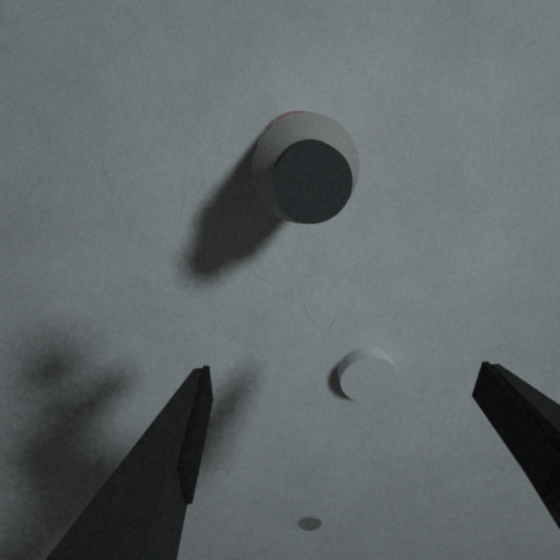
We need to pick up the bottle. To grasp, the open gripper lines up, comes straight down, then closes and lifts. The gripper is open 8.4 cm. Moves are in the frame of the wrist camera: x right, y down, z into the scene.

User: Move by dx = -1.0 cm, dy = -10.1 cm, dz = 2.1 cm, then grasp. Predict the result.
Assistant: The fingers miss it, and close on air.

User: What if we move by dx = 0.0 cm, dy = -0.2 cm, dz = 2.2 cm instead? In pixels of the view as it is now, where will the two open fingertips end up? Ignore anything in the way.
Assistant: (223, 361) and (443, 357)

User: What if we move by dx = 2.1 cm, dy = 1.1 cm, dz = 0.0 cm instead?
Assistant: (278, 417) and (542, 413)

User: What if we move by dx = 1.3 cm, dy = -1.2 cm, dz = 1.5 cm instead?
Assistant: (255, 337) and (487, 334)
